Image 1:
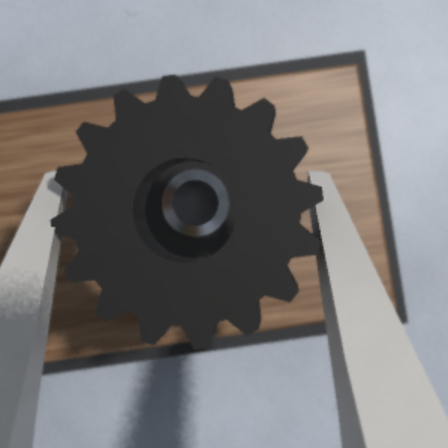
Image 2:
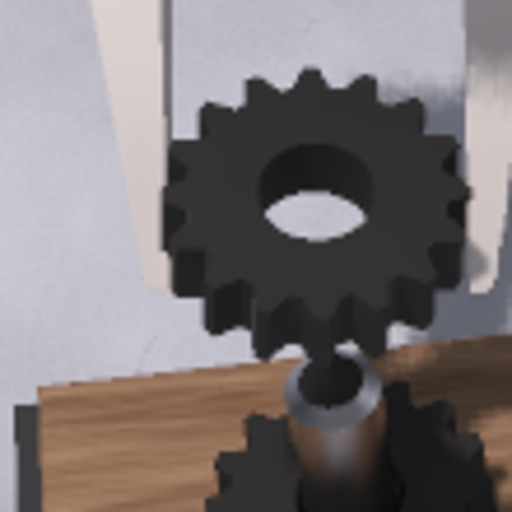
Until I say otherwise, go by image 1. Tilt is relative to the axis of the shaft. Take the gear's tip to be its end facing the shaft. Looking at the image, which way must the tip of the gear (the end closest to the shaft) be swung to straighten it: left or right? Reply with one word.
left
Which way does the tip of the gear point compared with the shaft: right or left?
Right
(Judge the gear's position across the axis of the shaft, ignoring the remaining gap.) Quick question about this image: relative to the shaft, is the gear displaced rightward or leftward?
It's displaced leftward.
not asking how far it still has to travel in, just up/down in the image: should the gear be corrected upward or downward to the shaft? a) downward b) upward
b
